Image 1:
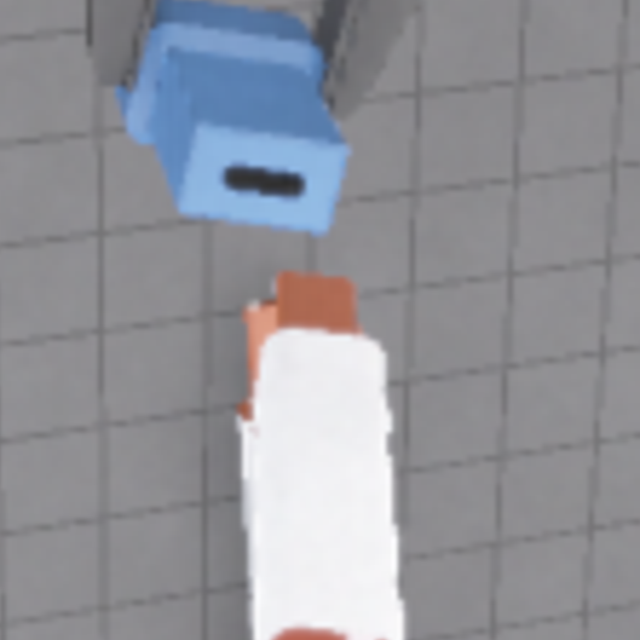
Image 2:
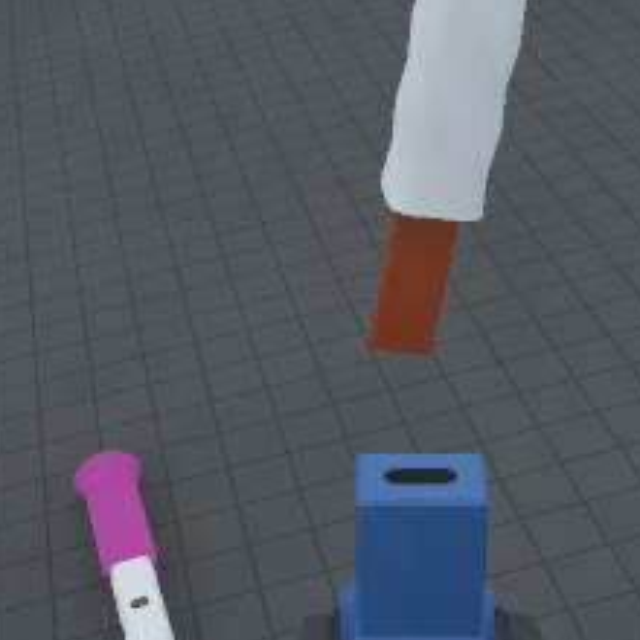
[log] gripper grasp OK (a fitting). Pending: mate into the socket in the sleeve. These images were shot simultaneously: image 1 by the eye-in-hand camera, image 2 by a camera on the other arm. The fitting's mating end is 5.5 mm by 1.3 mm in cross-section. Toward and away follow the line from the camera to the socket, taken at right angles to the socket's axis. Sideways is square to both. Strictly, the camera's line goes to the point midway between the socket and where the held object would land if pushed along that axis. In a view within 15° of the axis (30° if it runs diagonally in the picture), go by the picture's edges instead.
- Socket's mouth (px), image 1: (264, 181)
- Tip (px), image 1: (315, 282)
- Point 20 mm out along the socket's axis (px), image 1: (320, 308)
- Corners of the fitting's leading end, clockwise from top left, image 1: (277, 269), (357, 278), (354, 295), (274, 286)
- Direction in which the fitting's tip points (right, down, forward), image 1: [0.04, -0.38, 0.92]
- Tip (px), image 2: (399, 348)
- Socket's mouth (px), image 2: (420, 476)
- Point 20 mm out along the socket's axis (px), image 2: (424, 275)
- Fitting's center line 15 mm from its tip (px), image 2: (432, 186)
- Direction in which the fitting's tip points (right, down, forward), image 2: [-0.16, 0.90, 0.40]
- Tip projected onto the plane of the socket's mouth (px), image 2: (398, 462)
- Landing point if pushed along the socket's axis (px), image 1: (283, 209)
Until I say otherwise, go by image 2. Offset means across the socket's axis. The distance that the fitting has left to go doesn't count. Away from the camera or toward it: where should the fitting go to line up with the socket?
Toward it
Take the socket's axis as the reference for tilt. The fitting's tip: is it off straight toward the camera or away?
Toward, by 4°.
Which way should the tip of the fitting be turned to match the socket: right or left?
Right
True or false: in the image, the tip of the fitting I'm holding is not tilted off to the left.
False
